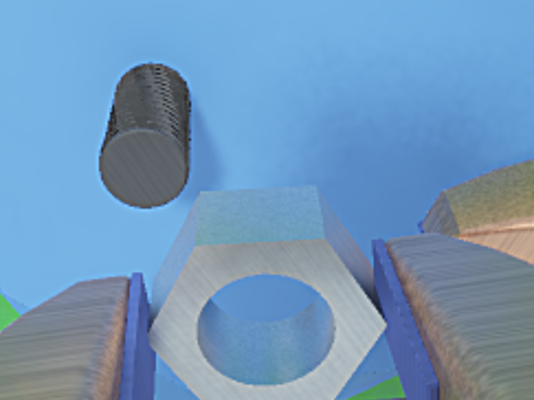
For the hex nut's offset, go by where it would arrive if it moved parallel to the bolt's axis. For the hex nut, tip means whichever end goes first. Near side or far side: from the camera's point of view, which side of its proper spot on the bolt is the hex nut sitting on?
Near side

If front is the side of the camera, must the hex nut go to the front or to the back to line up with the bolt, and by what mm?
To the back, 4 mm.

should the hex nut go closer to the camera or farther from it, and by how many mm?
farther from the camera, 4 mm

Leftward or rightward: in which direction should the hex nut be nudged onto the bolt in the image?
Leftward

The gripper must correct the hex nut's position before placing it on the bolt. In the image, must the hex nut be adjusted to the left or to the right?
To the left
